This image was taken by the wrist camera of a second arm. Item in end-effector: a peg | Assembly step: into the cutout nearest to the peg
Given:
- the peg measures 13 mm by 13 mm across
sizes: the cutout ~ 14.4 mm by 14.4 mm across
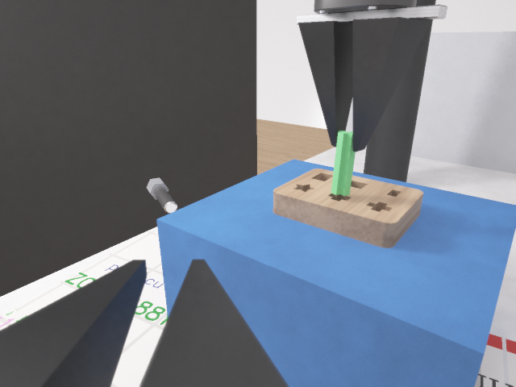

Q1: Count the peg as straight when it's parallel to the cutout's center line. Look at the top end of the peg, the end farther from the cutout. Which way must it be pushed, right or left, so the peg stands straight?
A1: Left
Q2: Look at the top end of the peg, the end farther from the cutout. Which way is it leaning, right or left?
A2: Right
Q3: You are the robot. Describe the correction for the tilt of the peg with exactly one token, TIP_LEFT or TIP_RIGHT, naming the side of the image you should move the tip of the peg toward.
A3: TIP_RIGHT
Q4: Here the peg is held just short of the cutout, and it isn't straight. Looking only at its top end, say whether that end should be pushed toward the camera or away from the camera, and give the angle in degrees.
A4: Toward the camera, 4°
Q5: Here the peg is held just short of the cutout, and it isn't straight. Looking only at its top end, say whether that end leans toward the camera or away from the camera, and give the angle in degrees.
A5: Away from the camera, 4°
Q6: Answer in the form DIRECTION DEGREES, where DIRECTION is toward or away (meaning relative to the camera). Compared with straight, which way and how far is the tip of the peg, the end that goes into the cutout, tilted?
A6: toward 4
